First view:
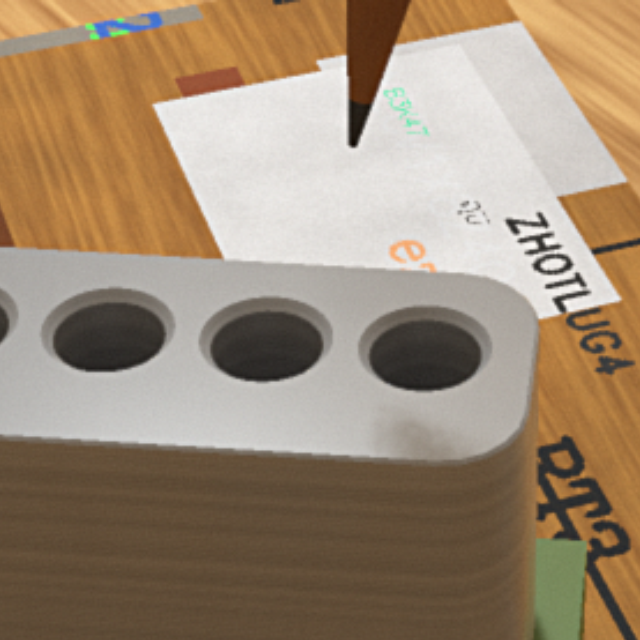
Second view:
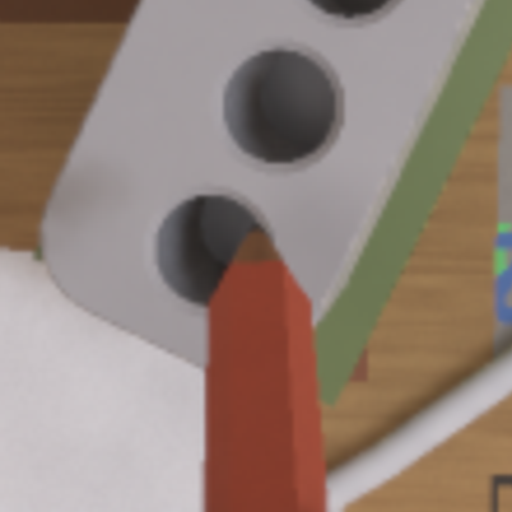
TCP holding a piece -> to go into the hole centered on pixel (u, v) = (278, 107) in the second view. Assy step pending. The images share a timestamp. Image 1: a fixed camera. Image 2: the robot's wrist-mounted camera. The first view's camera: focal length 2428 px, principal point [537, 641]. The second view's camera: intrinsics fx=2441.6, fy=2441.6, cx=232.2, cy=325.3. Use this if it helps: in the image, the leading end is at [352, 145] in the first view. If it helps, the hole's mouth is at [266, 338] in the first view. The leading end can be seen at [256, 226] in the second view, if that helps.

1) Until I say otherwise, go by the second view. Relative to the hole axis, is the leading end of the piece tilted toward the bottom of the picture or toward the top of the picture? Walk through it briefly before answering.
Leading end at [256, 226]
50 mm back along its center line: [262, 409]
If it were straight, that would be at [193, 273]
The difference has a component of 137.6 px toward the bottom of the picture
At about 10.99 px/mm, that's 137.6 / 10.99 = 12.5 mm
Its back end leans asin(12.5 / 50) = 14° that way, so its leading end points toward the top of the picture
=> Up
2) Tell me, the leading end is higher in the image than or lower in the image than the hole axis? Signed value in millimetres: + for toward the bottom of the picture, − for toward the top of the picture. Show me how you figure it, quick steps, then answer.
Leading end at [256, 226], hole at [278, 107]
Gap along the axis ≈ 24.6 mm
Pushed straight in, it lands at [280, 209]
Its miss has a component of 102.3 px toward the bottom of the picture
Scale that way ≈ 8.38 px/mm
Offset = 102.3 / 8.38 = 12.2 mm
=> 12.2
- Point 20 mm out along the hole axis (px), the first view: [254, 202]
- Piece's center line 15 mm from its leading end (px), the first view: [374, 21]
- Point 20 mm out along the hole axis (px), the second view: [259, 113]
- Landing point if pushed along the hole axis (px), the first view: [361, 314]
